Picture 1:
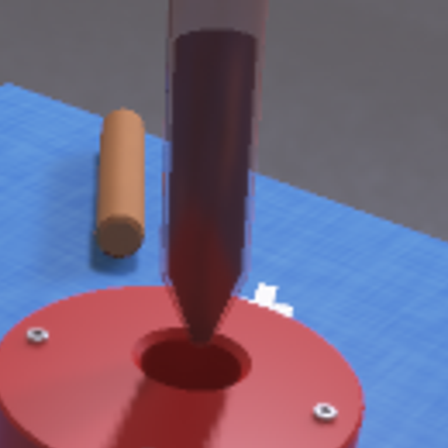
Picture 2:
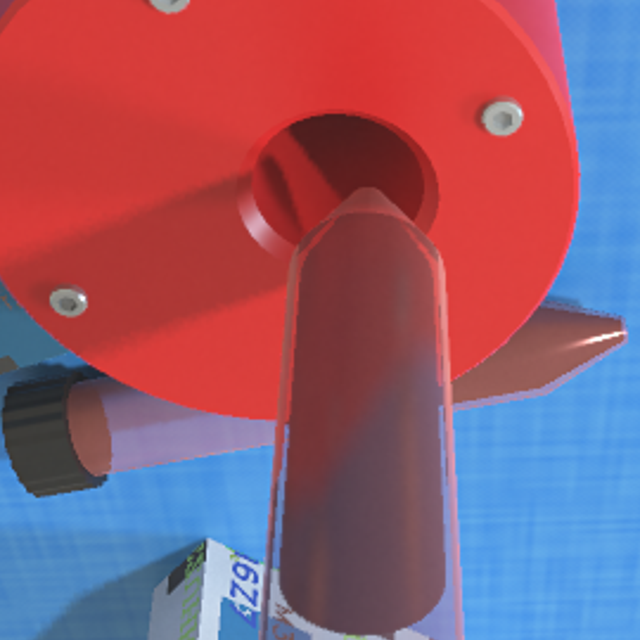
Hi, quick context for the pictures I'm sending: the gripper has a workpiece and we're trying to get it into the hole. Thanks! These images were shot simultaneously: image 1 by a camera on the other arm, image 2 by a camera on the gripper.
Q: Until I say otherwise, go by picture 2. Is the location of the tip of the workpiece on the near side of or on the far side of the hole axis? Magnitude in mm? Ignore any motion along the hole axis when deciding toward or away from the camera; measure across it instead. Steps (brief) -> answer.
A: Picture 2: leading end at [367, 203], hole at [338, 197]
Picture 1: leading end at [200, 342], hole at [191, 358]
Let g be the gap along the axis, d the offset away from picture 2's camera, and s the offset to the right in picture 2
s ≈ 3.9 mm
In picture 2 it looks 0.6 mm out along the axis: 0.6 g + 0.8 d - 0.01 s = 0.6
In picture 1 it looks 3.8 mm out along the axis: 0.85 g - 0.29 d + 0.44 s = 3.8
Solving: g = 2.2 mm, d = -0.8 mm
So: near side, 0.8 mm
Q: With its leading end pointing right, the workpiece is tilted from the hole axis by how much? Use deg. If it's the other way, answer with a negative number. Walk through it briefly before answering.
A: Leading end at [367, 203]
50 mm back along its center line: [364, 458]
If it were straight, that would be at [367, 488]
The difference has a component of 4.1 px left
At about 9.29 px/mm, that's 4.1 / 9.29 = 0.4 mm
Its rear end leans asin(0.4 / 50) = 0° that way
So: 0
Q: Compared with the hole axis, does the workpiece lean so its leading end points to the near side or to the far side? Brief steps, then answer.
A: If it were straight, the workpiece would be seen about 37° from end-on
It's seen about 32° from end-on
Its rear end leans 37 - 32 = 5° to the near side, so its leading end points to the far side
So: far side
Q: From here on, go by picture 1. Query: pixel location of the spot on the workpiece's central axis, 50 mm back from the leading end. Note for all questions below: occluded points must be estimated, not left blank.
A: [211, 127]
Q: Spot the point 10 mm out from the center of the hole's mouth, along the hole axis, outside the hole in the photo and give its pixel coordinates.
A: [197, 319]
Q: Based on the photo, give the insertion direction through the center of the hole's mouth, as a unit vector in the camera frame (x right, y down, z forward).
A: [-0.03, 0.79, 0.61]
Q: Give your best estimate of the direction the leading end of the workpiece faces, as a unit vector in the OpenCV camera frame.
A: [0.04, 0.83, 0.56]
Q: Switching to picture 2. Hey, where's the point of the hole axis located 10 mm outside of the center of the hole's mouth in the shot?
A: [337, 245]
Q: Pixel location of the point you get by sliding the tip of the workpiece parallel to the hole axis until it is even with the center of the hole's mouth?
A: [367, 192]
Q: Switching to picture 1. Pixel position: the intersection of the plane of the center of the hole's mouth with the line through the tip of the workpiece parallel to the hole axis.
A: [199, 350]
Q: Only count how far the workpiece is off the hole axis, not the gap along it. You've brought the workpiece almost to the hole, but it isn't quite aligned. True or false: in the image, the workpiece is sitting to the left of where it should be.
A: False
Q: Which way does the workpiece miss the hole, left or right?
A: right
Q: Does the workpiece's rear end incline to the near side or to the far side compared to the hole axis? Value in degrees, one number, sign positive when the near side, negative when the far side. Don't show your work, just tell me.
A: -2
